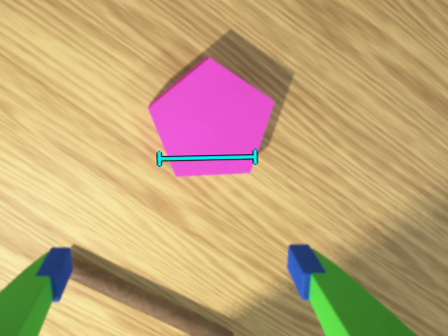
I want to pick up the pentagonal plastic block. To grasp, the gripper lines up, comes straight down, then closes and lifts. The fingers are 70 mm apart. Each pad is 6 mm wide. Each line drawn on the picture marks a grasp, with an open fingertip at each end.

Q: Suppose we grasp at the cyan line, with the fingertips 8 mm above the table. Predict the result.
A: It's held firmly, and lifts cleanly.
